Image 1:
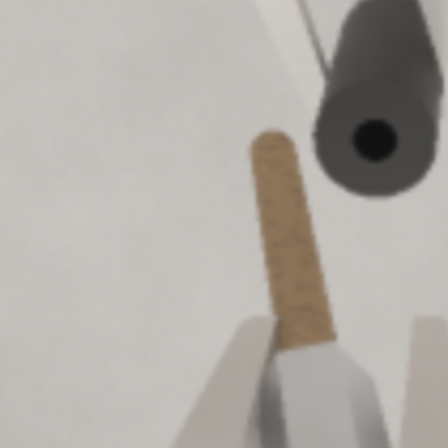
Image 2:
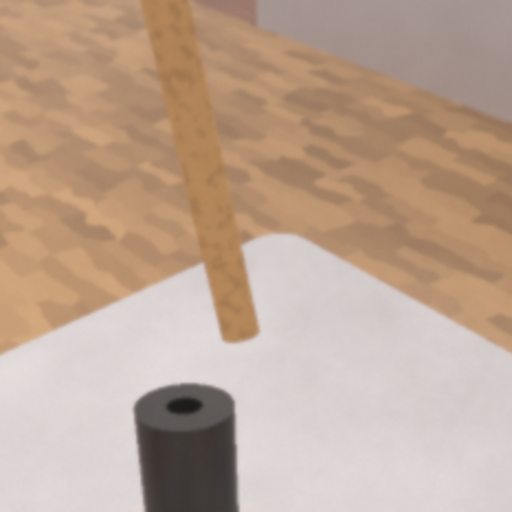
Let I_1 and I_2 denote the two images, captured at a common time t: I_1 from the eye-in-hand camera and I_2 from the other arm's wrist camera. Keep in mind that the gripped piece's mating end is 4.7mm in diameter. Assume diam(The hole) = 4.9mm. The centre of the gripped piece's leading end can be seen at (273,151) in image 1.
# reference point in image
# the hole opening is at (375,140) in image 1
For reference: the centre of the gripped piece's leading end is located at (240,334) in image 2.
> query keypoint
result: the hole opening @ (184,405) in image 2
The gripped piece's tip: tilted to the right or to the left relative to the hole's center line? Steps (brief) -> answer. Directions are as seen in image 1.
Tip at (273,151)
50 mm back along its center line: (312,375)
If it were straight, that would be at (193,397)
The difference has a component of 110.8 px to the right
At about 13.46 px/mm, that's 110.8 / 13.46 = 8.2 mm
Its back end leans asin(8.2 / 50) = 9° that way, so its tip points to the left
Answer: left
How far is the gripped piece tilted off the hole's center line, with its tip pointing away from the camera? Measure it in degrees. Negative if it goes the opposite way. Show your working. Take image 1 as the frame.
Tip at (273,151)
50 mm back along its center line: (312,375)
If it were straight, that would be at (193,397)
The difference has a component of 44.1 px nearer to the camera
At about 11.63 px/mm, that's 44.1 / 11.63 = 3.8 mm
Its back end leans asin(3.8 / 50) = 4° that way, so its tip points further from the camera
Answer: 4
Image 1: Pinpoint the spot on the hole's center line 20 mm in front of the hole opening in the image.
(361,214)
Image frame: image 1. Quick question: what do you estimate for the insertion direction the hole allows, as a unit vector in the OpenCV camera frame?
[0.03, -0.43, 0.90]
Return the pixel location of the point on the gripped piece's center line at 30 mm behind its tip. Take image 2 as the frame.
(179,65)
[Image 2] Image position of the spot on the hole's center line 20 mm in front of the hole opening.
(173,259)
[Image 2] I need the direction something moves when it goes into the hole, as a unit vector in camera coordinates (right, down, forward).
[0.02, 0.84, 0.55]
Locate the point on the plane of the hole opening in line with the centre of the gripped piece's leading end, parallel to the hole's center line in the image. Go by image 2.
(243,427)
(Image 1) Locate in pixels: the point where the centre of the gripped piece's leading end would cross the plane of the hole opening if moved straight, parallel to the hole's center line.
(287,108)
